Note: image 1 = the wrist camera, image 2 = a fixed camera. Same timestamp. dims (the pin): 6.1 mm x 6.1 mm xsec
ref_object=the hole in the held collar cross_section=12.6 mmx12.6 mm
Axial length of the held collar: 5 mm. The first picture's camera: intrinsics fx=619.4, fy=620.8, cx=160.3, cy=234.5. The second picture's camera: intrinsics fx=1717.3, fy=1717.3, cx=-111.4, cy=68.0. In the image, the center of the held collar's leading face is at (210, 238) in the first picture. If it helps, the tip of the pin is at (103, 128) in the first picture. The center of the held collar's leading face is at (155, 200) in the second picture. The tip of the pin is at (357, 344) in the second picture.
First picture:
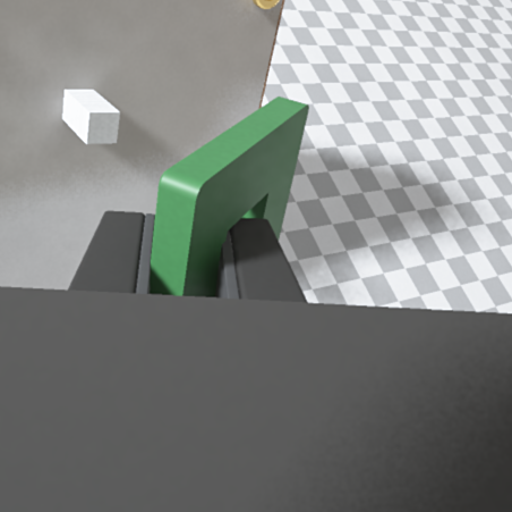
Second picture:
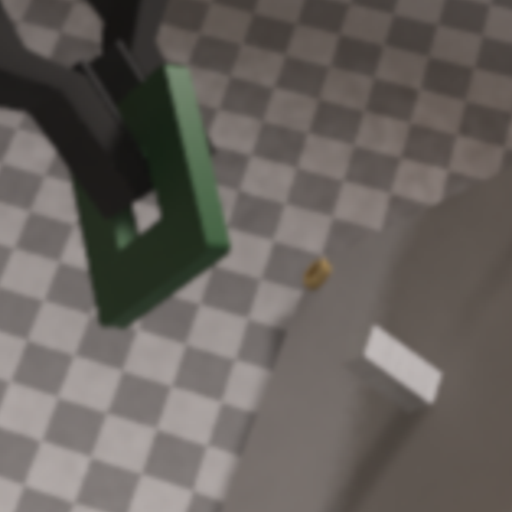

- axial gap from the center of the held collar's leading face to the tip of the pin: 42.0 mm
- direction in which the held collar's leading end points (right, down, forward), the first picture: [-0.85, -0.35, 0.40]
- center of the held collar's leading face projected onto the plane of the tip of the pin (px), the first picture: (100, 132)
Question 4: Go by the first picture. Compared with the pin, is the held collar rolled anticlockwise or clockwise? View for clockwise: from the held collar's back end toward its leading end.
anticlockwise
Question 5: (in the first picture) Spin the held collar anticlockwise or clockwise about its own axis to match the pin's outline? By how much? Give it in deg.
6 degrees clockwise
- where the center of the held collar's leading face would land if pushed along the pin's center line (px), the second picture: (355, 344)
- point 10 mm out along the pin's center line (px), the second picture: (310, 311)
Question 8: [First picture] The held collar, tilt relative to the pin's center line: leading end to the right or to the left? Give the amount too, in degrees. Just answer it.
33 degrees left
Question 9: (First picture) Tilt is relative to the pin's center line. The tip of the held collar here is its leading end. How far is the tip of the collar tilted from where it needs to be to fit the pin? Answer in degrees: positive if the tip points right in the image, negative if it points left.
-33°
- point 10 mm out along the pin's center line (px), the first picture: (123, 147)
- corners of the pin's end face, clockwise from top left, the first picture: (89, 112), (120, 112), (116, 143), (86, 143)
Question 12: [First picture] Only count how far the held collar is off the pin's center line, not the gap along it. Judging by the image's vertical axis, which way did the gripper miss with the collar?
Down
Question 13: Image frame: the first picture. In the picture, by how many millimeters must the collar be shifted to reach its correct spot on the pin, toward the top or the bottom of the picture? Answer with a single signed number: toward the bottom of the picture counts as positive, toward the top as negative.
-0.7 mm
